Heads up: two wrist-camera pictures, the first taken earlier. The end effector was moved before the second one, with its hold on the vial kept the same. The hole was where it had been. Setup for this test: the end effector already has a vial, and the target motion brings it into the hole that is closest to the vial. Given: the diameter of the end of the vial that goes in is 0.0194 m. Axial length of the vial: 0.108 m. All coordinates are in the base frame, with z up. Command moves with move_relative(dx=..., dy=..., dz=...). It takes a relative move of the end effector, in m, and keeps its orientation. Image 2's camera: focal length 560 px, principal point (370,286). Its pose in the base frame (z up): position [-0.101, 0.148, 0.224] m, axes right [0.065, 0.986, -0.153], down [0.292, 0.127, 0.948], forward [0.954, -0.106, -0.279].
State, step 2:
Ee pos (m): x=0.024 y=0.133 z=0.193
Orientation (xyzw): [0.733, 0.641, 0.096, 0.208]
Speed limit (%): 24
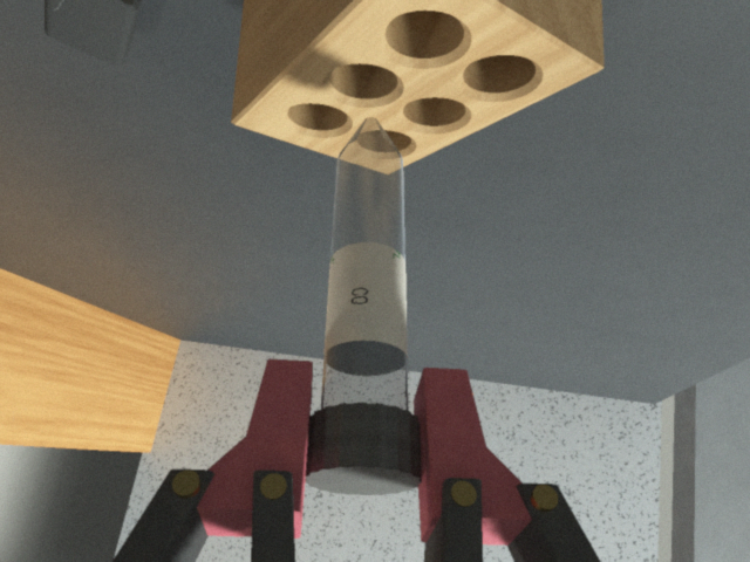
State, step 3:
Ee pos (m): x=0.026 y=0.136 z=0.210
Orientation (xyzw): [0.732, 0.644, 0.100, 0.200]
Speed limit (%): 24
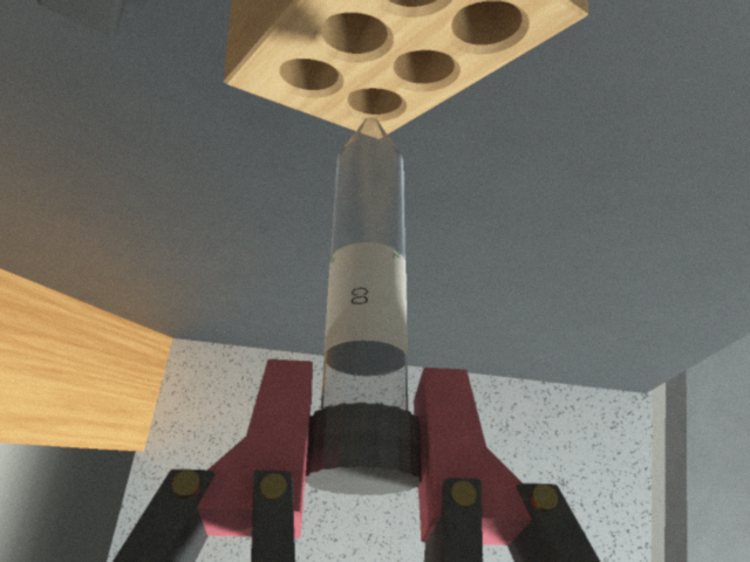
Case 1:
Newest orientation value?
[0.732, 0.644, 0.100, 0.200]
